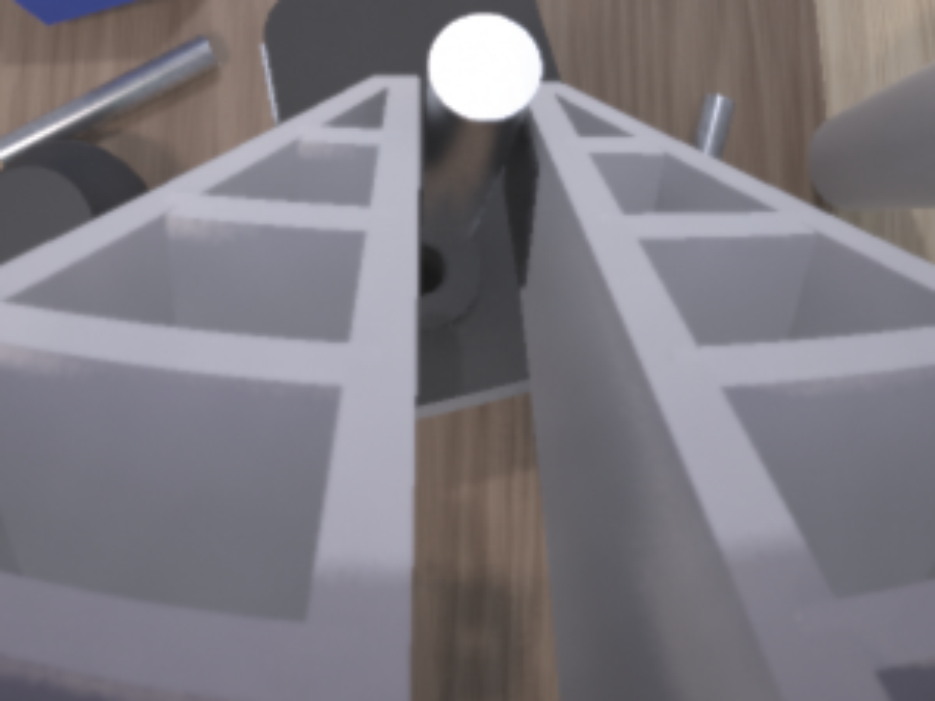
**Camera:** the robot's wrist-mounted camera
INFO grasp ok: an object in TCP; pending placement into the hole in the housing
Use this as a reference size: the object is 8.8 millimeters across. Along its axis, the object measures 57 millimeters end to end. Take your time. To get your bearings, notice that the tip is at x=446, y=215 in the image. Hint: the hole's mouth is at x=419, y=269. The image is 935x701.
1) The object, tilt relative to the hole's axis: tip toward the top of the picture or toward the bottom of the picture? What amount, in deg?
0°

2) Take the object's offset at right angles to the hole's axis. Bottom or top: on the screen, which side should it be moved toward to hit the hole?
bottom

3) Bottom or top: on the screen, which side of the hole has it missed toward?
top

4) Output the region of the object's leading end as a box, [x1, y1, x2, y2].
[415, 185, 478, 246]

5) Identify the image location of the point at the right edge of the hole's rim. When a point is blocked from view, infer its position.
x=445, y=269

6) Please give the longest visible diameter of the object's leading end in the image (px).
63

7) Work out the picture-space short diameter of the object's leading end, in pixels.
61

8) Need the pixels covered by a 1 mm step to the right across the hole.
5.8

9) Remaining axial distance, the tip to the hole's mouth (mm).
Unclear from nearly end-on: about 31 to 48 mm. A side view would help.

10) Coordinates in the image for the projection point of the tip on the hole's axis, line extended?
x=425, y=231

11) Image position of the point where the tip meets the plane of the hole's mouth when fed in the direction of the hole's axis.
x=436, y=256

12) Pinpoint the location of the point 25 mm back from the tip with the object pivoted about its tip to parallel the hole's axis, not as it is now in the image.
x=458, y=169
